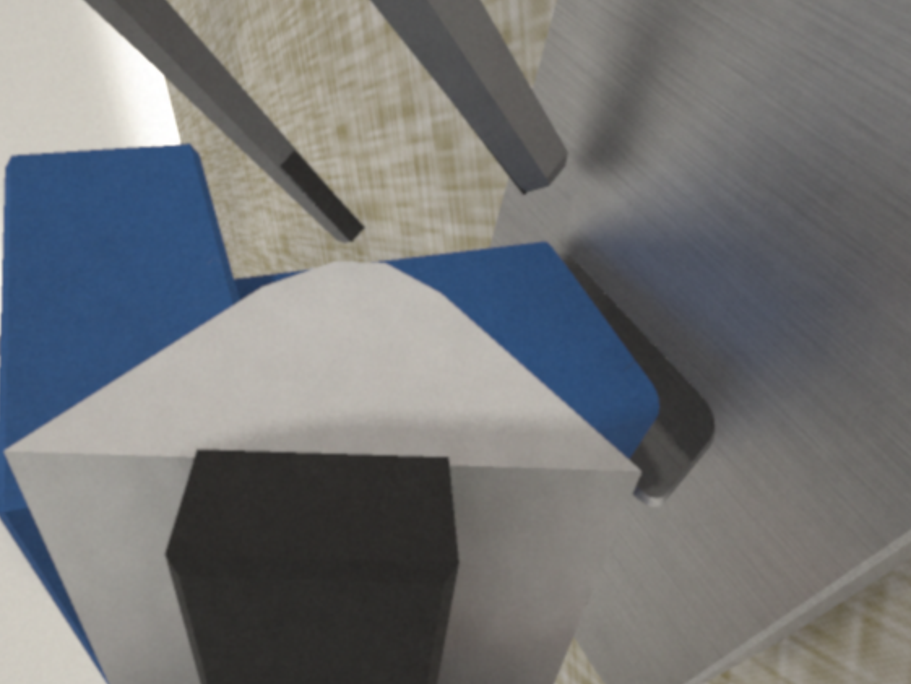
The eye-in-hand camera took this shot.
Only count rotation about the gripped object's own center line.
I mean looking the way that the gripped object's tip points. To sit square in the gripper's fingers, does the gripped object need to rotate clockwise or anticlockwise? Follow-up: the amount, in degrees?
Anticlockwise, 11°
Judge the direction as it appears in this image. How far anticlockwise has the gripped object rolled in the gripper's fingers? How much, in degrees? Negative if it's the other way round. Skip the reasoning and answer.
-11
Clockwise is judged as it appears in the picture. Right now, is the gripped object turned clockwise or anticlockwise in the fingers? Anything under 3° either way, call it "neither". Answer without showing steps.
Clockwise
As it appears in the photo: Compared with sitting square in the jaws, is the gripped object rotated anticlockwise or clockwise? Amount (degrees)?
Clockwise, 11°
